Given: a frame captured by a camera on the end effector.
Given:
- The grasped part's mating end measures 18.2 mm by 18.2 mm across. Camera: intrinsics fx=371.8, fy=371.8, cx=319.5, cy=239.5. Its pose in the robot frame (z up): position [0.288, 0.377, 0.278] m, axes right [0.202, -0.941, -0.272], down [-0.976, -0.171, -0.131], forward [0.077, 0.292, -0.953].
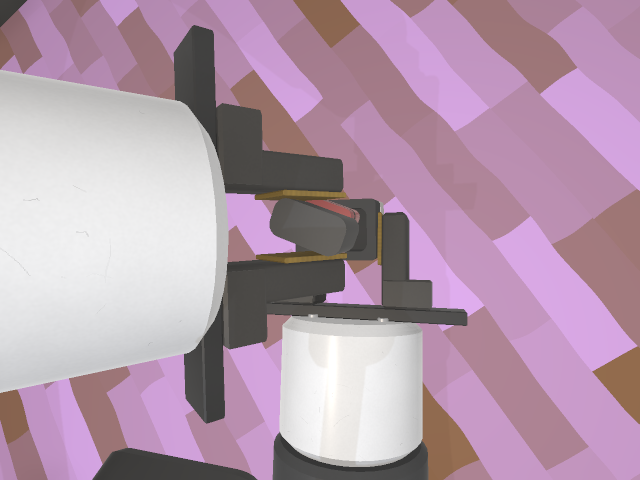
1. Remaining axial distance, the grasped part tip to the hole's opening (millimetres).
Unclear when looking along the axis: roughly 20 to 39 mm. A side view would help.
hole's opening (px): [345, 229]

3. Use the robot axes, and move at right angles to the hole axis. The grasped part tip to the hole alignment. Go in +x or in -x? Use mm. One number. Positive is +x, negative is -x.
-2.0

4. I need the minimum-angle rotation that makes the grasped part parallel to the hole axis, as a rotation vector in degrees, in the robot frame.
[0, 0, 0]

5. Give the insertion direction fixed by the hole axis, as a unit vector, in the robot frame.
[0.18, 0.00, -0.98]
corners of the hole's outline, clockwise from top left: [324, 208], [366, 207], [367, 251], [324, 251]
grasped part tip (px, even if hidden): [334, 226]
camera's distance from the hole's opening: 17.5 cm

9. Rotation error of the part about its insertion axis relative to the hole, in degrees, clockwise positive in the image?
+21

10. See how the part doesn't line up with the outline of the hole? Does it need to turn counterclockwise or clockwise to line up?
counterclockwise
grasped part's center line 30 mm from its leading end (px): [310, 226]
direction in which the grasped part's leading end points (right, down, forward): [0.30, -0.04, 0.95]

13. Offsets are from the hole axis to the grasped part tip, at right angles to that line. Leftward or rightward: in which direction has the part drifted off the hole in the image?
Rightward
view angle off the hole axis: 14 degrees

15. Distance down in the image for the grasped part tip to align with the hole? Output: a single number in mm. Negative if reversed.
2.0

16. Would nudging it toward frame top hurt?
Yes
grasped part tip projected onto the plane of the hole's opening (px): [347, 225]
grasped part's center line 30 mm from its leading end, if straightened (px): [310, 226]

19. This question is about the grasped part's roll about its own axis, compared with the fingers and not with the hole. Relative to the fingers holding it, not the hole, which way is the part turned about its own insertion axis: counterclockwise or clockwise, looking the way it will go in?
Clockwise

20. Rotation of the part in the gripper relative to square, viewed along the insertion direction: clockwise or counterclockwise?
Clockwise
